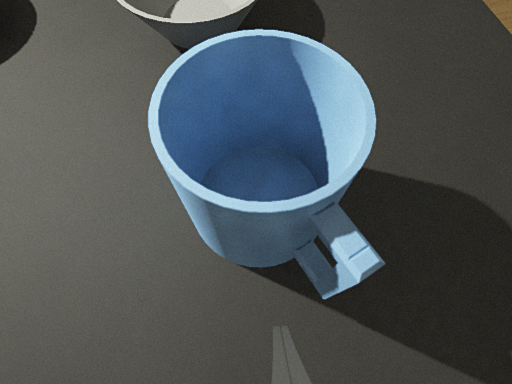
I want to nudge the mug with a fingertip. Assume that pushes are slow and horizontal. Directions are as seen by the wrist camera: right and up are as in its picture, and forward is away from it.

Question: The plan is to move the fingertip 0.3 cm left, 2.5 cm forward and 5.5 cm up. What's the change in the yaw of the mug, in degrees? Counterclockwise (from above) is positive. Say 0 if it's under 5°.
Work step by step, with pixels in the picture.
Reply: The push goes from (279, 336) to (268, 191).
In the picture, it goes mostly up.
The center of mass is at (265, 181). Projected to the push's height, it's at (266, 165).
The push's line passes through the center of mass.
Pushing up, through the center of mass, slides it with almost no turn.
Answer: 0
